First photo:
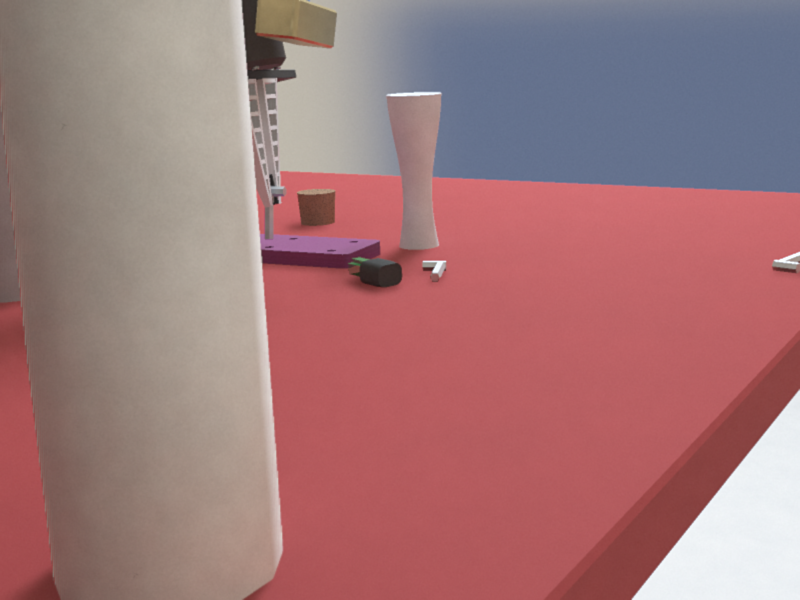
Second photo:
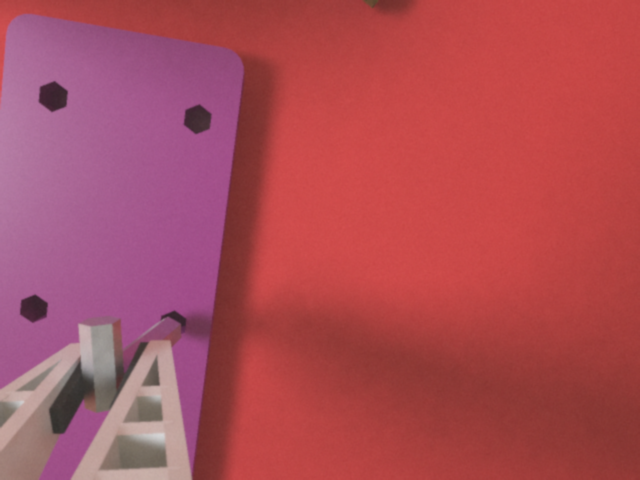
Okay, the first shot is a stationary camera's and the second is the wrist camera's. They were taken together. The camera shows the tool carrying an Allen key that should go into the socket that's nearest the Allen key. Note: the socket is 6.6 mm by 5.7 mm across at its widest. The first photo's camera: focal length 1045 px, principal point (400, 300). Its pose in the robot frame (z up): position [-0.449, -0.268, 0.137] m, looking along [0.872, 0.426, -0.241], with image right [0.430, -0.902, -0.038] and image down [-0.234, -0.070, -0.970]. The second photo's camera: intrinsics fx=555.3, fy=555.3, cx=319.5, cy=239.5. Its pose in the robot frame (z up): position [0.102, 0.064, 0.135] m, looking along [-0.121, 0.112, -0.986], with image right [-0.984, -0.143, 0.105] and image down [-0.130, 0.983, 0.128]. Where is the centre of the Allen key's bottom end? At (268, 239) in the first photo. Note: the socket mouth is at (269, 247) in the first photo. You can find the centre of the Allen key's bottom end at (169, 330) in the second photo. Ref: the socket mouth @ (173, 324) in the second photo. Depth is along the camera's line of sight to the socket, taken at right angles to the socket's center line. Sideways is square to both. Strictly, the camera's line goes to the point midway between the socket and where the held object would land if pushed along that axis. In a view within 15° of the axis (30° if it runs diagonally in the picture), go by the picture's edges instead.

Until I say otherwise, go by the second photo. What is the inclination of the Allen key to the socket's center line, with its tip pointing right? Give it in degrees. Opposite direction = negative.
9
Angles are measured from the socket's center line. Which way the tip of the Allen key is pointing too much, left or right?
It points too much to the right.
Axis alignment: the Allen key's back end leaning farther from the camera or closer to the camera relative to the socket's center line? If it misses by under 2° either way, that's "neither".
Farther
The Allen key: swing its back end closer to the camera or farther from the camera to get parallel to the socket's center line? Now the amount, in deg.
Closer, 5°
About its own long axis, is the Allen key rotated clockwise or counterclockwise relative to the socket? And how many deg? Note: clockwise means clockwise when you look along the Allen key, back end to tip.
Counterclockwise, 9°
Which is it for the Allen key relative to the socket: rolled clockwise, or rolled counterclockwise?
Counterclockwise
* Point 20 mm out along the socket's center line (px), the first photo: (267, 216)
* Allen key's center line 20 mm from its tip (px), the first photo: (269, 208)
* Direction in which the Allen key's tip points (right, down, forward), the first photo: [-0.01, 1.00, 0.07]
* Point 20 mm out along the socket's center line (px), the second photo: (156, 353)
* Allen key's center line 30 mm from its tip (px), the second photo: (107, 383)
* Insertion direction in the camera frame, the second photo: [-0.10, -0.13, 0.99]
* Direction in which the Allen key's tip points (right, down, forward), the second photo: [0.07, -0.13, 0.99]
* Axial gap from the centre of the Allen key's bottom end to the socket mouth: 0.5 cm
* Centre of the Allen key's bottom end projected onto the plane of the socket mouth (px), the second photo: (172, 323)
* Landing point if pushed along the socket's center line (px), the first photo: (269, 247)
